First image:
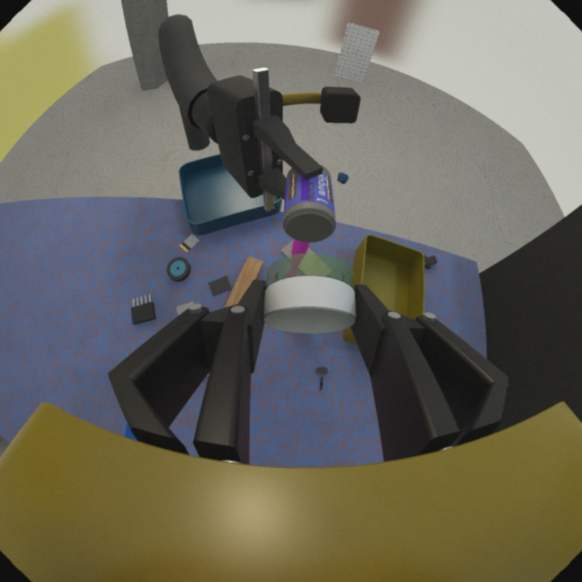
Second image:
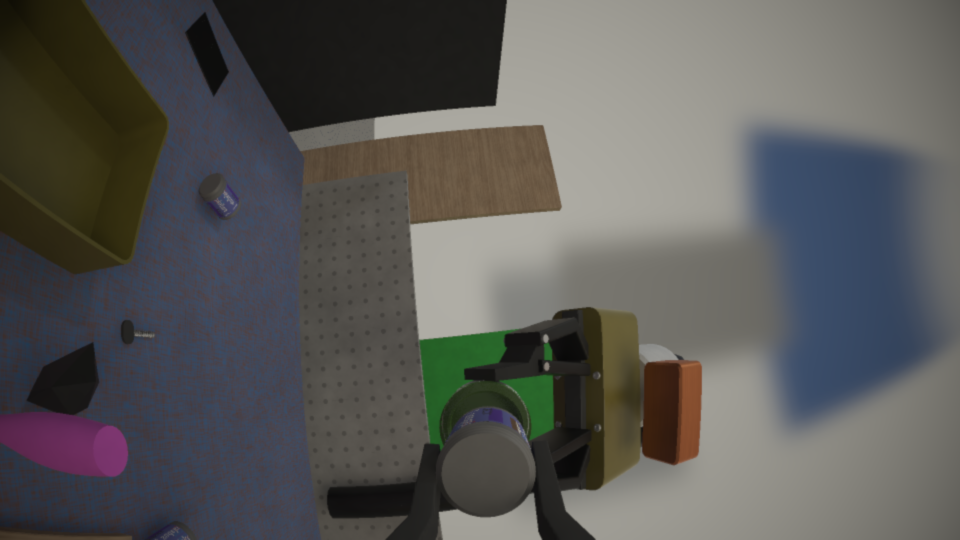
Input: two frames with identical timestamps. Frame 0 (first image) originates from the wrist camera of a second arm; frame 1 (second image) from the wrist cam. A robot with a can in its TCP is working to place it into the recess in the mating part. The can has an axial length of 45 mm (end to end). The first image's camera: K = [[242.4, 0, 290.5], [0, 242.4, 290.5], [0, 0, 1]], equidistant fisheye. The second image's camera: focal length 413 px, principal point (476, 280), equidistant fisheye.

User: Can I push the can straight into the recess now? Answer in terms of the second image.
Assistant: Yes. It's lined up and straight, so push it straight in.
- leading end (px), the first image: (309, 229)
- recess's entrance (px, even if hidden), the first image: (310, 276)
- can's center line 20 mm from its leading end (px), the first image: (309, 203)
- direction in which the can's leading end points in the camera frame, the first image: [-0.04, 0.91, -0.41]
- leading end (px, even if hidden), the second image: (488, 441)
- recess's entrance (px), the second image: (485, 427)
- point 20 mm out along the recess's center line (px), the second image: (485, 436)
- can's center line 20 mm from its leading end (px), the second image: (487, 454)
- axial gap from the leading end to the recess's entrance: 28.2 mm
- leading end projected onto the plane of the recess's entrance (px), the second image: (487, 428)
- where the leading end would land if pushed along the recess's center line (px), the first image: (309, 275)
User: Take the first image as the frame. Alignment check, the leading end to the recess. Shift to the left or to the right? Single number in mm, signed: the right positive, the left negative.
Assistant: 0.3
